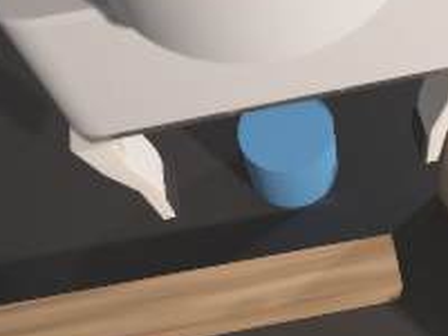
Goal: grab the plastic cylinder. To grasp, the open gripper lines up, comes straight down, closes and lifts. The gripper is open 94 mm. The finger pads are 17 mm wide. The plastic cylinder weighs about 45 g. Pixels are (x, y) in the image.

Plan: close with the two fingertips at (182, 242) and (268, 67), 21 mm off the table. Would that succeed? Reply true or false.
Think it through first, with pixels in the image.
Way in: clear.
The fingers overlap it by 16 mm from their tips.
They only catch its edge, so the first finger pushes it aside.
Answer: false
